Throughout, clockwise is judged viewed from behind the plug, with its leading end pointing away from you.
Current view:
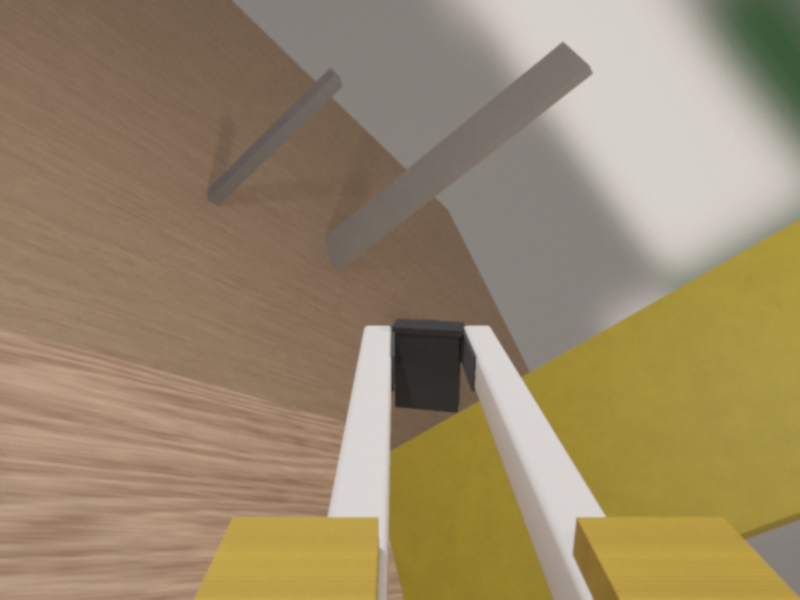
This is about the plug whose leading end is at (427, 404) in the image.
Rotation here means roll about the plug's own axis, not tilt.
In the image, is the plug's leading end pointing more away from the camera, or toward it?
away
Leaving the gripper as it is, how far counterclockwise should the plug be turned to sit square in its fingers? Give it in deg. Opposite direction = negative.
12
